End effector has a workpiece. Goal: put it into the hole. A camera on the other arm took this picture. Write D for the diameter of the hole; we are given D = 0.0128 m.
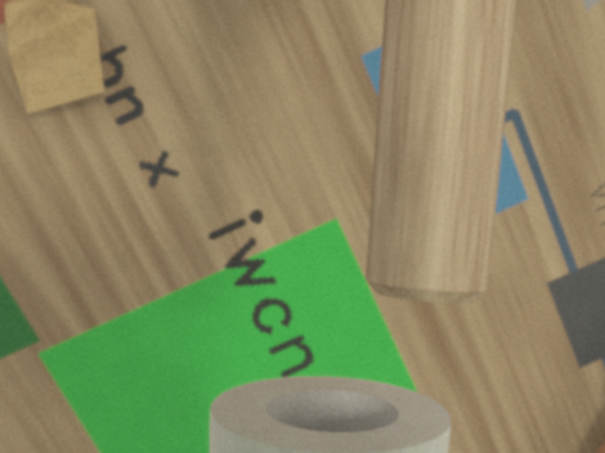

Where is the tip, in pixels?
[425, 296]
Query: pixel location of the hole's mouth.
[333, 409]
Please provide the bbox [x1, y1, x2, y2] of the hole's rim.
[265, 389, 399, 432]
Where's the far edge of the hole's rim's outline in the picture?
[337, 390]
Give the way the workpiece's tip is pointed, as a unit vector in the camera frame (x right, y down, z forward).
[-0.08, 0.98, 0.20]
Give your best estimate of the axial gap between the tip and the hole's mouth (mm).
11 mm
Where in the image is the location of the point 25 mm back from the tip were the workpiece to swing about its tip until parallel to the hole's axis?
[449, 24]
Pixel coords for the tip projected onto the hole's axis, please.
[339, 299]
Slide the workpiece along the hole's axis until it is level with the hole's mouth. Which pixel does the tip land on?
[416, 399]
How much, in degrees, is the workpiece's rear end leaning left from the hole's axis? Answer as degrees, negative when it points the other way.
0.0
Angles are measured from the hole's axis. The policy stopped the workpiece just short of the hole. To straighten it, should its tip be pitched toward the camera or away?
Its tip should be pitched away from the camera.
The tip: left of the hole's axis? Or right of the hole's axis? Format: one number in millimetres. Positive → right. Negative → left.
8
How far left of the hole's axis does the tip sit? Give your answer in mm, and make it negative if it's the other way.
-8
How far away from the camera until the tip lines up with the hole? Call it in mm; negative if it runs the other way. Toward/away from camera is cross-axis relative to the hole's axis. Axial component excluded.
-5
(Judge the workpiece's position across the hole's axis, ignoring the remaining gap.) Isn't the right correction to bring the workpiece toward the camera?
Yes
